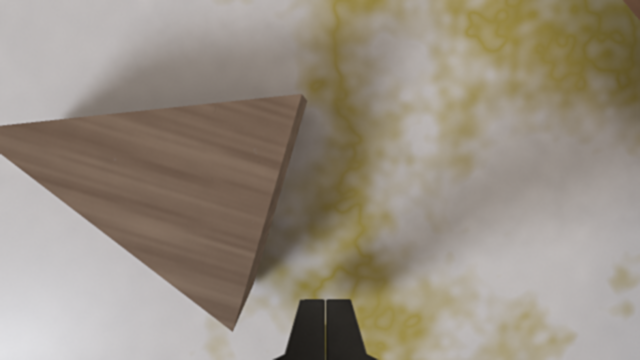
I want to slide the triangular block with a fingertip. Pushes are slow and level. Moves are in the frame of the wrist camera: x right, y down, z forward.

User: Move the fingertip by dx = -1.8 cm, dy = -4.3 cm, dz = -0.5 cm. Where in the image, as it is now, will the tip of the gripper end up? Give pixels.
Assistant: (262, 171)

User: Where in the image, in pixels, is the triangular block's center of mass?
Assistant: (188, 179)

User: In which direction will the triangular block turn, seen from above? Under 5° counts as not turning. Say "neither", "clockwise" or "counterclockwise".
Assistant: counterclockwise

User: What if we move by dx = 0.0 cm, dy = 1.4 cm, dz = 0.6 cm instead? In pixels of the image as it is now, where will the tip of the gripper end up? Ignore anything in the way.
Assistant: (325, 354)

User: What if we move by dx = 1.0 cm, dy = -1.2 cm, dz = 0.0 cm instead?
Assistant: (359, 275)
